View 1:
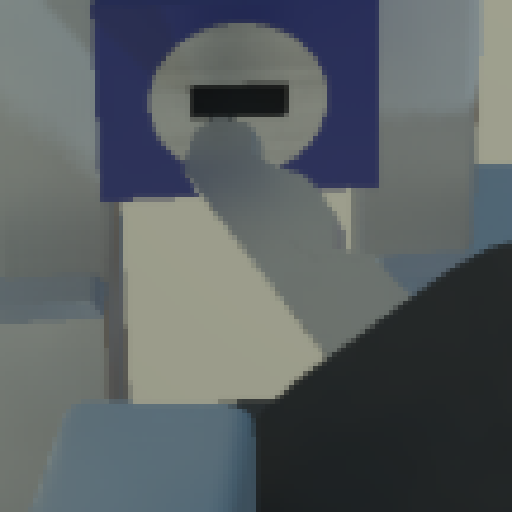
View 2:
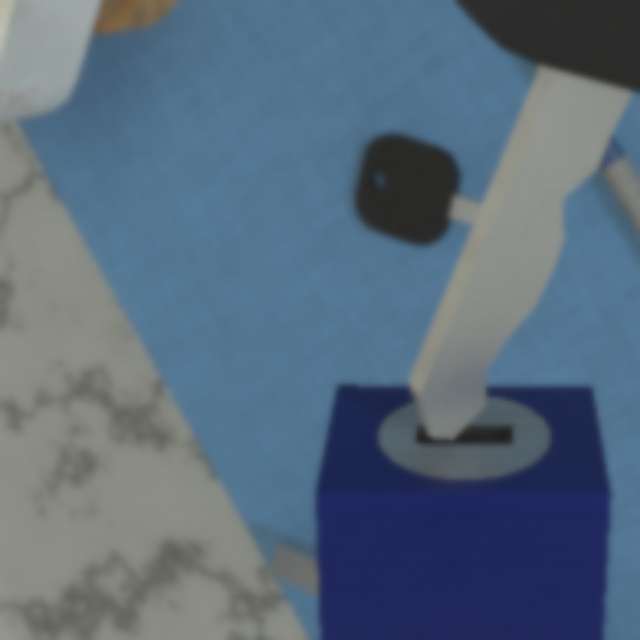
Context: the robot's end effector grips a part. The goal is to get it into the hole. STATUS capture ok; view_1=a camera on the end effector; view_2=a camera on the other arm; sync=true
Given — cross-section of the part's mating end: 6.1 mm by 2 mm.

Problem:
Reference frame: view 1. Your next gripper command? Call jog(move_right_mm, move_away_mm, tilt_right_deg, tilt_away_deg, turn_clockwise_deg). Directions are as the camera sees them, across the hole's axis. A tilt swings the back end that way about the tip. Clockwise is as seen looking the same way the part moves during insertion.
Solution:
jog(2.0, -1.7, -21, 0, 25)
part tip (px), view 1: (211, 133)
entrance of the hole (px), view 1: (239, 100)
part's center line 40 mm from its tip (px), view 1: (490, 471)
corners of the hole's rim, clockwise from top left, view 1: (188, 85), (289, 81), (289, 115), (189, 120)
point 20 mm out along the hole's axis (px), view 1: (245, 262)
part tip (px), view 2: (436, 429)
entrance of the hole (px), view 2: (464, 435)
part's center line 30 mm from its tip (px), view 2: (609, 29)
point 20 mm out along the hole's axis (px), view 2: (467, 163)
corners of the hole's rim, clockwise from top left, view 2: (416, 425), (512, 425), (513, 445), (415, 444)
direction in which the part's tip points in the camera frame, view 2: [-0.38, 0.88, 0.30]
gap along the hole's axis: 1.4 mm
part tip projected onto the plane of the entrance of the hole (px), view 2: (436, 447)
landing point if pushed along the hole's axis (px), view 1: (211, 124)
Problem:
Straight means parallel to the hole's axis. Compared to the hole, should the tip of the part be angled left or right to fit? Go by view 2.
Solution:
Right.
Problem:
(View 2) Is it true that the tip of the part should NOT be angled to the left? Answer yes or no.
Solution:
yes
